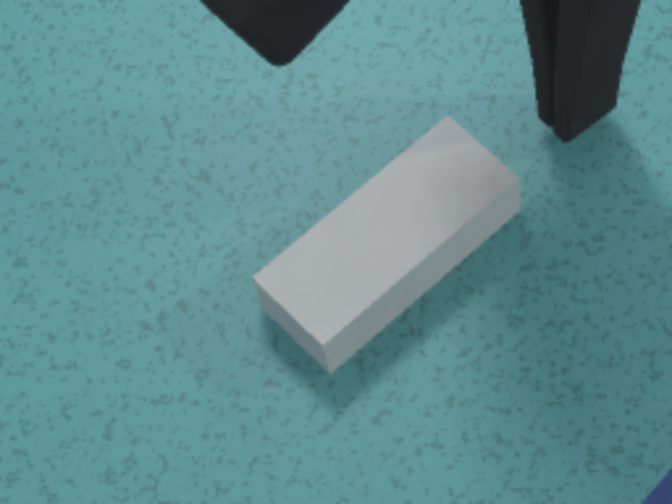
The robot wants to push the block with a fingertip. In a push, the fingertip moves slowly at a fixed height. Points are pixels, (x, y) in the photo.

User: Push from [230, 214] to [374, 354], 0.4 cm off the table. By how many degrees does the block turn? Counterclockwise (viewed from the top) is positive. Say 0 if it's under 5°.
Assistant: 51
